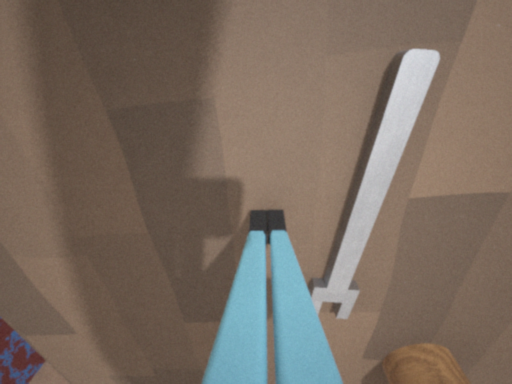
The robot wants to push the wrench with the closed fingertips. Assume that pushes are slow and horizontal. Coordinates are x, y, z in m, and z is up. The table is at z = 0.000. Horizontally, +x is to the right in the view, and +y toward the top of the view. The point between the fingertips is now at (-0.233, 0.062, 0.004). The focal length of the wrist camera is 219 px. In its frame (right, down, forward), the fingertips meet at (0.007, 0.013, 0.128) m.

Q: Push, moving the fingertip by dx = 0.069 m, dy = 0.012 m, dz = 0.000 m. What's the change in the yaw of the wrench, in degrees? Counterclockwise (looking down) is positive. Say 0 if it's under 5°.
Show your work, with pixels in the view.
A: The push goes from (267, 214) to (392, 198).
In the view, it goes mostly right.
The center of mass is at (353, 233).
The push's line passes above the center of mass.
Pushing right, above the center of mass, turns it clockwise.
Answer: -21
